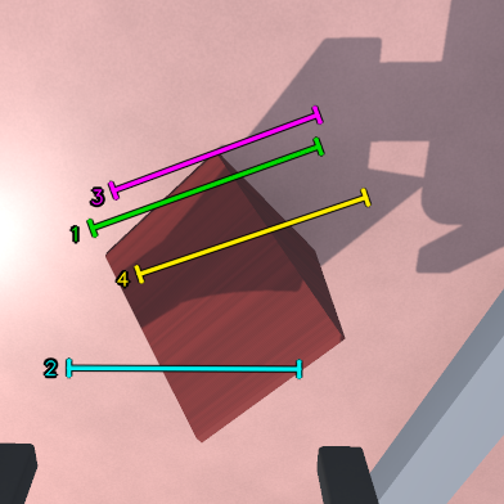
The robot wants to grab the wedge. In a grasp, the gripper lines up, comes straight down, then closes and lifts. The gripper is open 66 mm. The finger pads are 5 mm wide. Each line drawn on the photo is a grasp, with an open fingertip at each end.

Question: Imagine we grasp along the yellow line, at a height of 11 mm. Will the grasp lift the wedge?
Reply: No
